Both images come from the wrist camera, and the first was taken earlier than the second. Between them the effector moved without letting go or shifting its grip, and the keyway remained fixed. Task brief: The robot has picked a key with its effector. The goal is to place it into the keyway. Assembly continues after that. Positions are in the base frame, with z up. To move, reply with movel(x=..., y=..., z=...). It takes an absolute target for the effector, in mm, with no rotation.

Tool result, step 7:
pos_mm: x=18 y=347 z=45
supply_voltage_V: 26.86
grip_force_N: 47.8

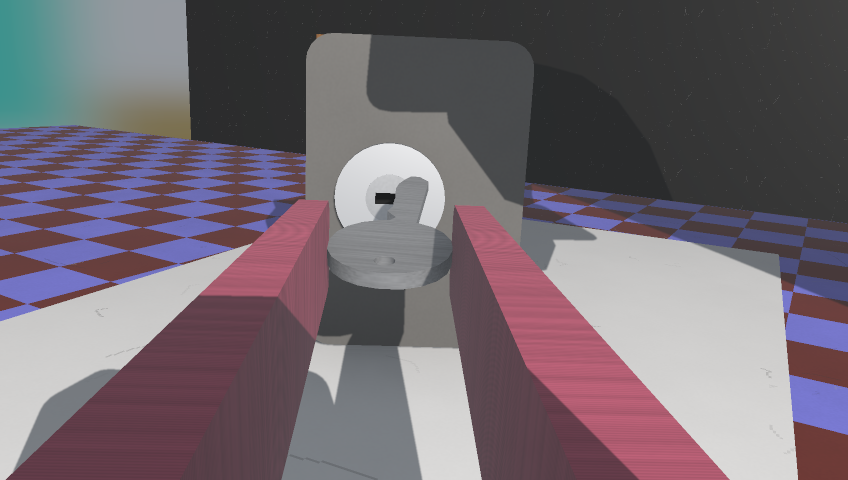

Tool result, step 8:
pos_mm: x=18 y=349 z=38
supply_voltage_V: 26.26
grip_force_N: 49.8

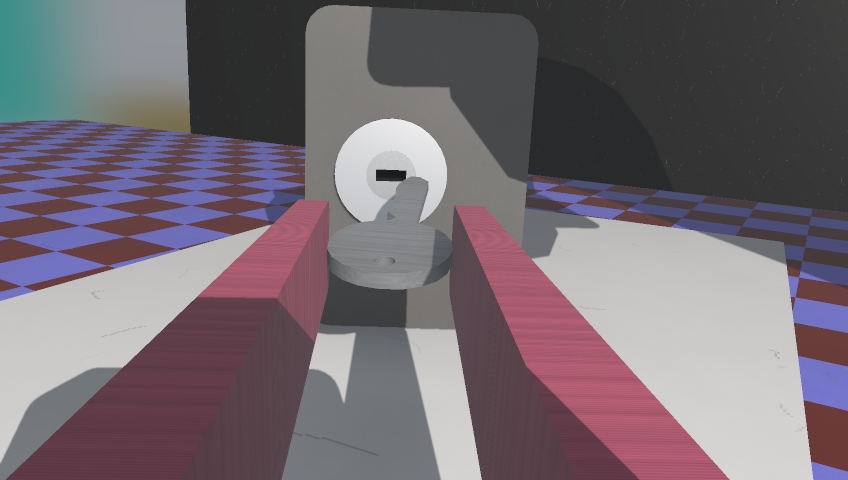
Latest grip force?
49.8 N

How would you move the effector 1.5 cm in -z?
movel(x=18, y=349, z=23)
